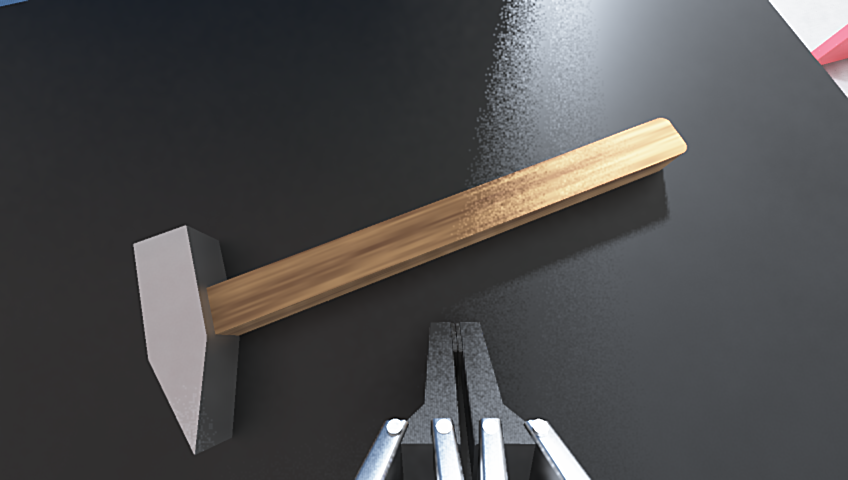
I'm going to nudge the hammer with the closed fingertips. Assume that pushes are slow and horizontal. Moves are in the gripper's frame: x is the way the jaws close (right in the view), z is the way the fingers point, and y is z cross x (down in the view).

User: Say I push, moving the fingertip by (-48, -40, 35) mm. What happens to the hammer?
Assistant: It slides, and turns counterclockwise by about 20° (seen from above).
